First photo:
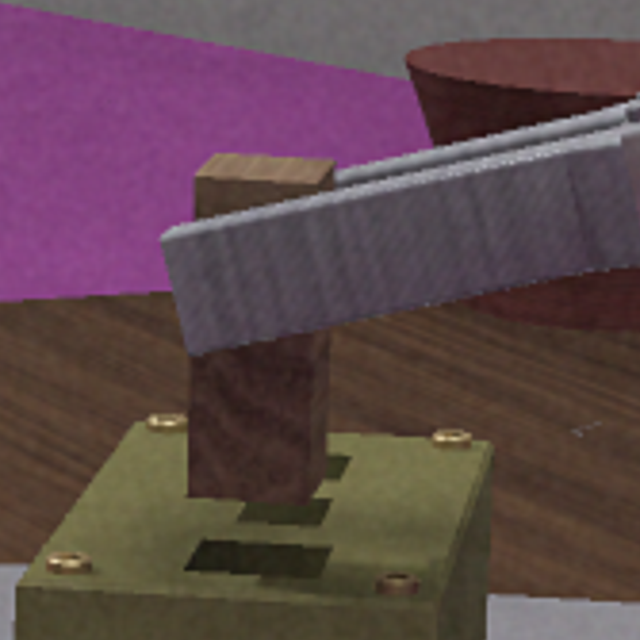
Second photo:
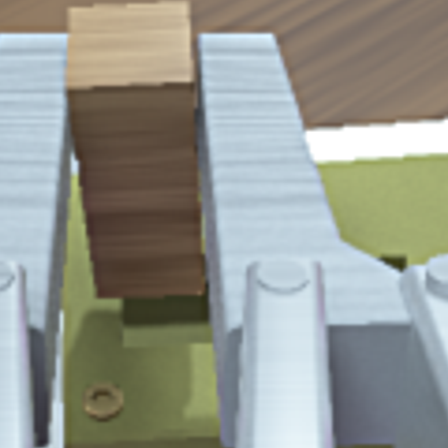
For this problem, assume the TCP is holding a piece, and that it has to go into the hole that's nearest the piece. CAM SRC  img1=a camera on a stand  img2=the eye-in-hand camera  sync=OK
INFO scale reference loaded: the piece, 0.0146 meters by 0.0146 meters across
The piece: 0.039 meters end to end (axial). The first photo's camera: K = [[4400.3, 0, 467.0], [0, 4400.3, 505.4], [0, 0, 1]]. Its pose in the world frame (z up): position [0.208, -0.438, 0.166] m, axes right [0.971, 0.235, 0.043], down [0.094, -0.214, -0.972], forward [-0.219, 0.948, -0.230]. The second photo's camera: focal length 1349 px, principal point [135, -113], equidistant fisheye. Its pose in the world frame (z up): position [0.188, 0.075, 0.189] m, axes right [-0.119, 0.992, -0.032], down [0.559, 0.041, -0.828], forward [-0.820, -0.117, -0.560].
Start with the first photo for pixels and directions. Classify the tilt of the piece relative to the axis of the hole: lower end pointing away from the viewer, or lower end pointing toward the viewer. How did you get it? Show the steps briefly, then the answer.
If it were straight, the piece would be seen about 77° from end-on
It's seen about 75° from end-on
Its upper end leans 77 - 75 = 2° toward the viewer, so its lower end points away from the viewer
Answer: Away

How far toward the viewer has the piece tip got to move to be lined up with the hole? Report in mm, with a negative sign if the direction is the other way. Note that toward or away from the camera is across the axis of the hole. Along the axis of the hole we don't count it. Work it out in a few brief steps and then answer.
The first photo: lower end at [257, 485], hole at [259, 558]
The second photo: lower end at [150, 255], hole at [178, 299]
Let g be the gap along the axis, d the offset away from the first photo's camera, and s the offset to the right in the first photo
s ≈ -0.5 mm
In the first photo it looks 8.8 mm out along the axis: 0.97 g + 0.24 d = 8.8
In the second photo it looks -3.8 mm across the axis (right is positive): 0.99 d + 0.17 s = -3.8
Solving: g = 10.0 mm, d = -3.8 mm
Answer: -3.8

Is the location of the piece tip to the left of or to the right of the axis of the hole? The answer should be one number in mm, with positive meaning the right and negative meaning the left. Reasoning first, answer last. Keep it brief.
Lower end at [257, 485], hole at [259, 558]
Gap along the axis ≈ 10.0 mm
Pushed straight in, it lands at [254, 566]
Its miss has a component of 4.3 px to the left
Scale that way ≈ 8.26 px/mm
Offset = 4.3 / 8.26 = 0.5 mm
Answer: -0.5
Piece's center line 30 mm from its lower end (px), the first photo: [264, 241]
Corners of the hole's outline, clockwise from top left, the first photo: [201, 539], [333, 547], [318, 579], [182, 571]
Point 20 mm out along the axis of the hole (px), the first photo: [264, 398]
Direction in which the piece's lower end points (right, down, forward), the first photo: [-0.04, 0.96, 0.27]
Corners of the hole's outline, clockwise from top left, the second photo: [119, 258], [230, 252], [240, 340], [122, 347]
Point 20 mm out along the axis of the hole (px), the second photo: [176, 205]
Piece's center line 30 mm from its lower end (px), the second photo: [134, 97]
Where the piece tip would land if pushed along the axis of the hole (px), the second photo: [151, 300]
